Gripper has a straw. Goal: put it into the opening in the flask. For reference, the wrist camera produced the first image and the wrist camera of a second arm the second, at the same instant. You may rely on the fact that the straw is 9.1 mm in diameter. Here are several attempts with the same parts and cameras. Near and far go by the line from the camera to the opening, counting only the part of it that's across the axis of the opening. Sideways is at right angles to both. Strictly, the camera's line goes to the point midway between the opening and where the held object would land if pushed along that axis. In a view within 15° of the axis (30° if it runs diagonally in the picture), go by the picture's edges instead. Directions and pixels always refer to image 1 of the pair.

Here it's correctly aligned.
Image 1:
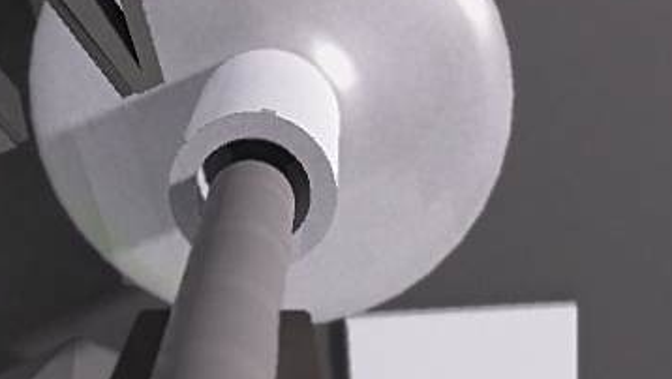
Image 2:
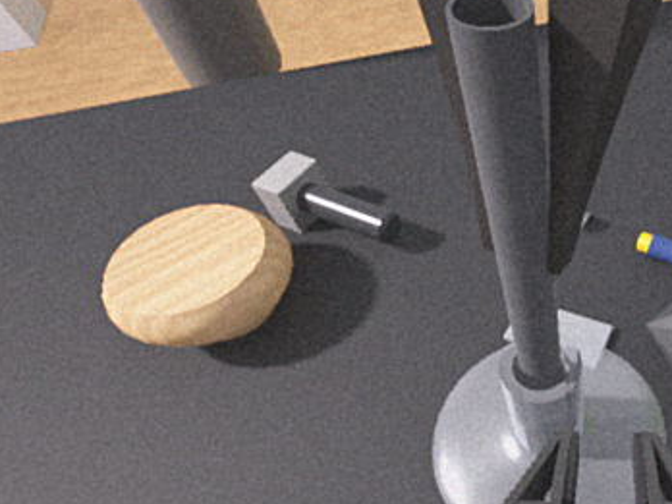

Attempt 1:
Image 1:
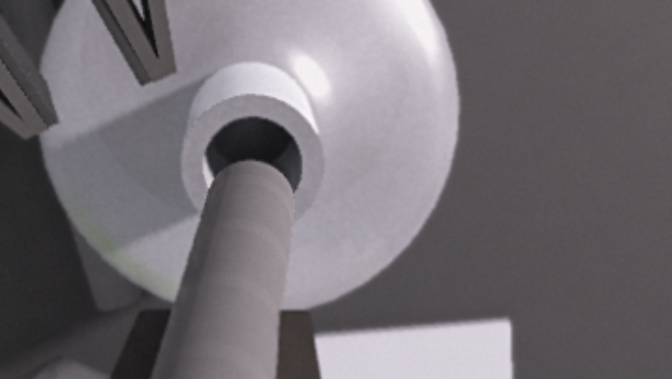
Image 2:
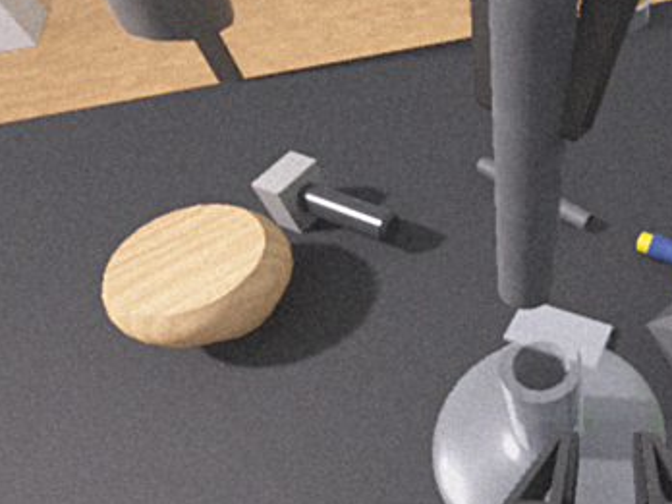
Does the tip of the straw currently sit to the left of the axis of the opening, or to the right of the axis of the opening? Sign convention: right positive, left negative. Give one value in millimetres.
-1
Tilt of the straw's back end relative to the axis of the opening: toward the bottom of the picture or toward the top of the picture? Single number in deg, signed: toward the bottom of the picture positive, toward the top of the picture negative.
5
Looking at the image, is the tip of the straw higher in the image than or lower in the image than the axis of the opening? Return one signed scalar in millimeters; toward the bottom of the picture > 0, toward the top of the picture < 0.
-2
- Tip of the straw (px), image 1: [250, 203]
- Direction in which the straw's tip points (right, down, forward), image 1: [0.01, -0.39, 0.92]
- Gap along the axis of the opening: 29 mm

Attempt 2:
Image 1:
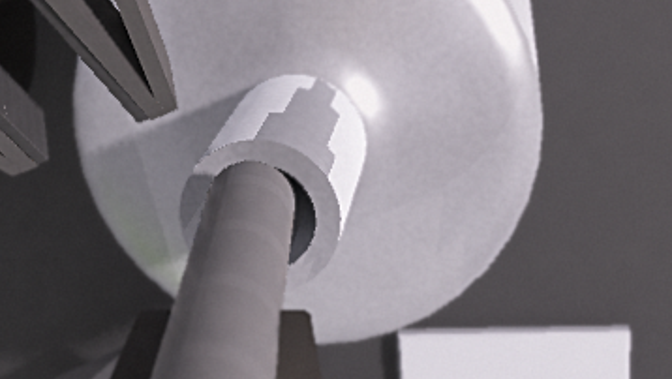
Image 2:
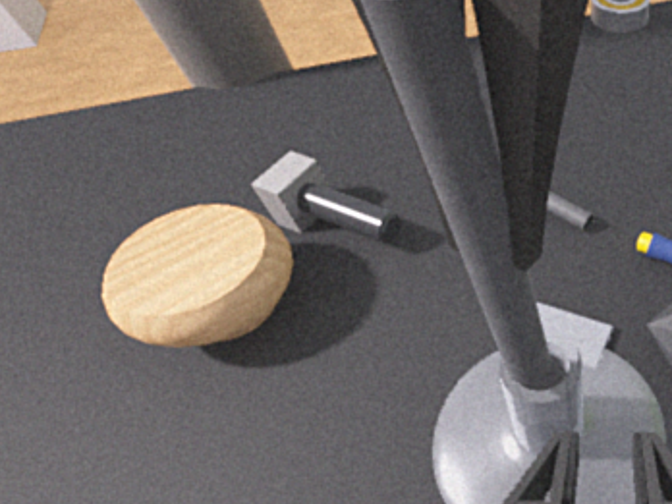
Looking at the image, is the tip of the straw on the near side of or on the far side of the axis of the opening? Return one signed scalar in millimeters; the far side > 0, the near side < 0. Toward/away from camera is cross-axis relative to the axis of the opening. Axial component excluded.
-3
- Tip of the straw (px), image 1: [250, 203]
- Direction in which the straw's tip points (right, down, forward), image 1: [0.01, -0.39, 0.92]
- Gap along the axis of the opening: 6 mm

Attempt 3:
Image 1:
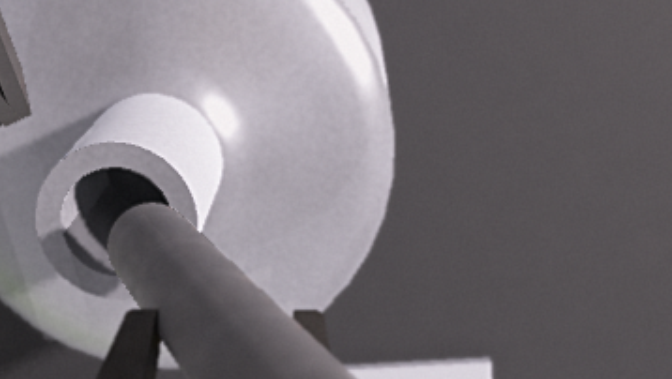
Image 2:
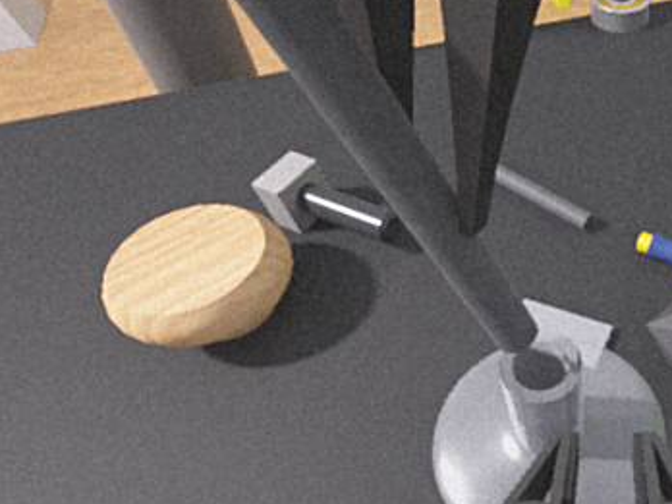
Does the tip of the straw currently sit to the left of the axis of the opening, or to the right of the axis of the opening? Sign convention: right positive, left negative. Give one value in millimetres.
4
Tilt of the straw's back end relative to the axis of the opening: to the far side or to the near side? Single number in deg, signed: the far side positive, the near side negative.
-12
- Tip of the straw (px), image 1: [151, 246]
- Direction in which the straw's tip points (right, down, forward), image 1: [-0.29, -0.25, 0.93]
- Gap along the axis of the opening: 8 mm

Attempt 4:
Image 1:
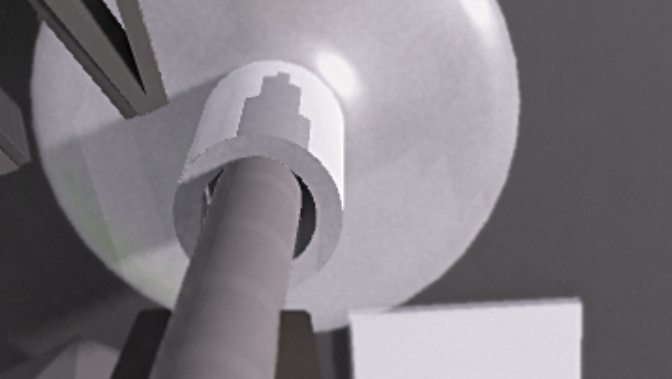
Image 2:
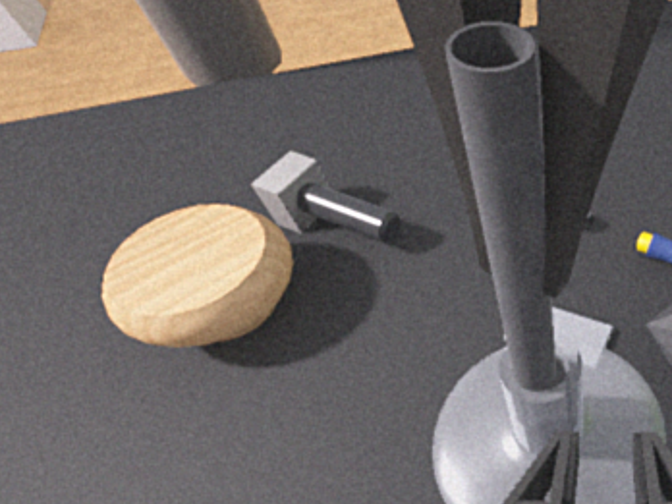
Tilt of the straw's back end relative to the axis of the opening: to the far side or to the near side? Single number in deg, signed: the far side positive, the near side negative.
0
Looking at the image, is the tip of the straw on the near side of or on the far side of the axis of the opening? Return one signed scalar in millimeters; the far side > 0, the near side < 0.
-2
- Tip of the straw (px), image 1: [257, 198]
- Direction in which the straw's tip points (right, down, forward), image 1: [0.03, -0.41, 0.91]
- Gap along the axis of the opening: 1 mm

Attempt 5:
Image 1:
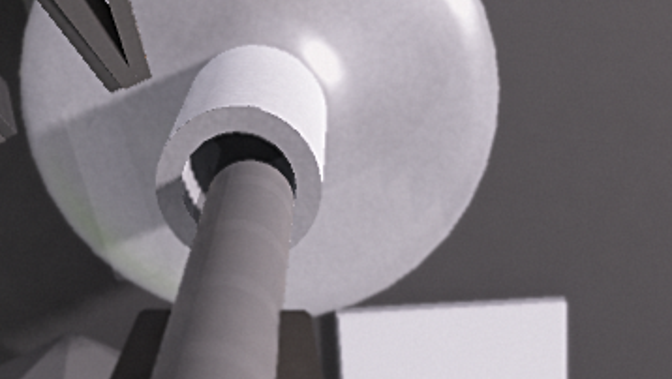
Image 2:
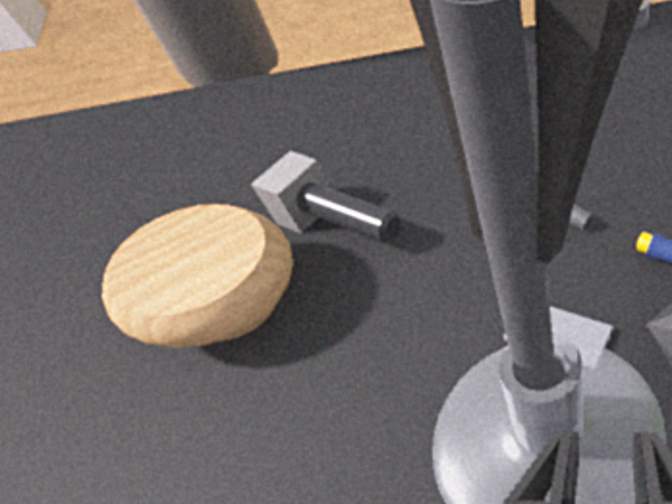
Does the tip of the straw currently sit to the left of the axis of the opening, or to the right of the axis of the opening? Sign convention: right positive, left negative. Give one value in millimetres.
2
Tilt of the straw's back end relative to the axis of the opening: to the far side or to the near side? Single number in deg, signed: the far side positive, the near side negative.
0
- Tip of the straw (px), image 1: [250, 203]
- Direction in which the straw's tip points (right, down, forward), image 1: [0.00, -0.39, 0.92]
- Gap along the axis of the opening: 5 mm
